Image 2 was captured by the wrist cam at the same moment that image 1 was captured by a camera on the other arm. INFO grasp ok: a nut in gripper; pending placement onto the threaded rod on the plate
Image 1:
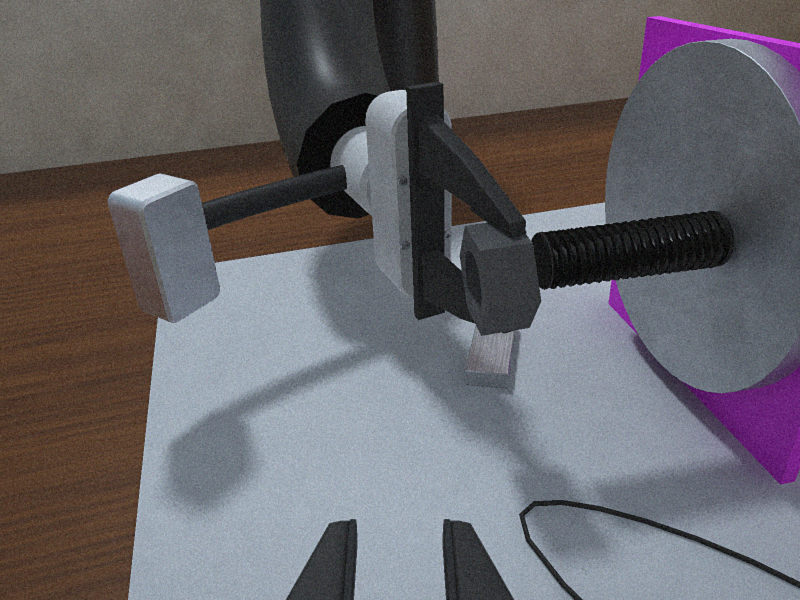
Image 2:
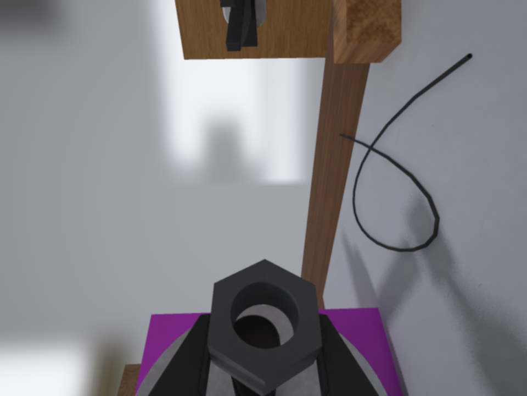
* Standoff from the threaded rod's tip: 6.8 mm
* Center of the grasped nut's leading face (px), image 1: [522, 273]
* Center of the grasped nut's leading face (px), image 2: [262, 333]
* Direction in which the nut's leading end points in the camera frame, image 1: [0.98, -0.15, 0.10]
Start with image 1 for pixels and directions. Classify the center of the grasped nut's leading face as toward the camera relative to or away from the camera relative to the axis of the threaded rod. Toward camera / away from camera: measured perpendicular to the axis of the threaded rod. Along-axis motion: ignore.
Away
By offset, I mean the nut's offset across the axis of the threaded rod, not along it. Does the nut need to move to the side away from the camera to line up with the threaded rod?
No
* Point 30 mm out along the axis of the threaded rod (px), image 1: [466, 270]
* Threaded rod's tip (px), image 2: [252, 340]
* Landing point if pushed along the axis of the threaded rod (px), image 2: [262, 340]
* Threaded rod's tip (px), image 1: [539, 261]
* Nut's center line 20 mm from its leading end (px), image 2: [264, 313]
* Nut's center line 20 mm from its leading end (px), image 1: [473, 280]
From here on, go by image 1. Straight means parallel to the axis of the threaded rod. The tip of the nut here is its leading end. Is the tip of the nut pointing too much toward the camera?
Yes
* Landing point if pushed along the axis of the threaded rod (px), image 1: [538, 271]
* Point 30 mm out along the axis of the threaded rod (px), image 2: [250, 308]
